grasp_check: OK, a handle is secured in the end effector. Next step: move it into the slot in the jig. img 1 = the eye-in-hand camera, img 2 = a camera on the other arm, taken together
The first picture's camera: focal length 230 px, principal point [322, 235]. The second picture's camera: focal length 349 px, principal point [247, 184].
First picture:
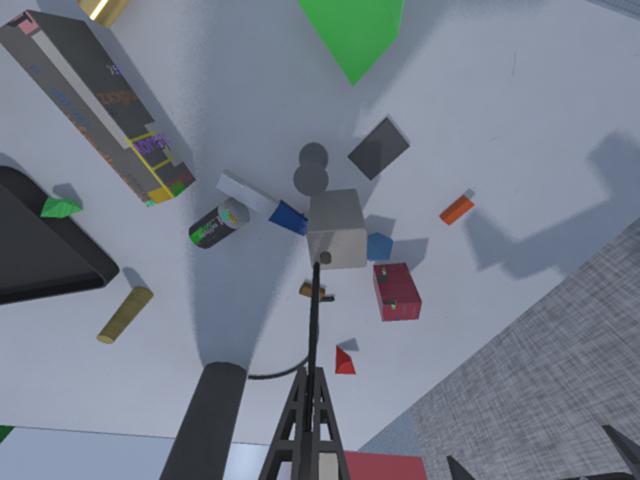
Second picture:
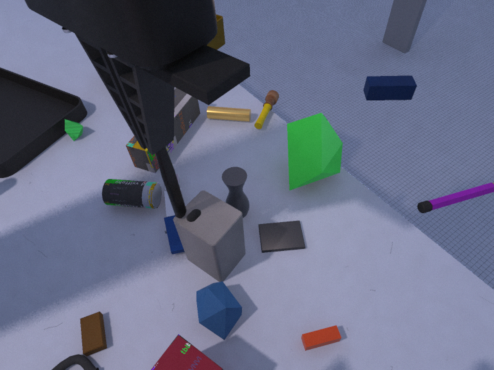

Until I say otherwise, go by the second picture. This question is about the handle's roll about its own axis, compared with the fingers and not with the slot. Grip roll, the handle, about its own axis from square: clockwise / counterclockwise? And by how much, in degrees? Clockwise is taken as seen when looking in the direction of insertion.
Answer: 0°
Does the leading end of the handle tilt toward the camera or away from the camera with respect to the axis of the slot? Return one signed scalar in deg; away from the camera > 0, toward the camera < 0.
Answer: 0
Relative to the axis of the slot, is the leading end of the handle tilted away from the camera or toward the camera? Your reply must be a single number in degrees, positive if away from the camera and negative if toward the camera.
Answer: 0
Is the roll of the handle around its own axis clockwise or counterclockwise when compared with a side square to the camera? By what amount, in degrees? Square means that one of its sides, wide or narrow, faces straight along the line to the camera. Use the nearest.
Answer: 28° counterclockwise
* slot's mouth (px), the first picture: [325, 258]
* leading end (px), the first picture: [316, 264]
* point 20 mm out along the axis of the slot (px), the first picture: [326, 278]
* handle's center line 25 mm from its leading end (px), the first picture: [315, 290]
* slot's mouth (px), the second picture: [193, 215]
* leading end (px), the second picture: [181, 215]
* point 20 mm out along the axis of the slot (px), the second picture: [189, 199]
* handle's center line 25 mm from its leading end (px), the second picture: [175, 195]
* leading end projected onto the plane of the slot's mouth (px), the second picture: [181, 215]
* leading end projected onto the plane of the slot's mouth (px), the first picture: [316, 264]
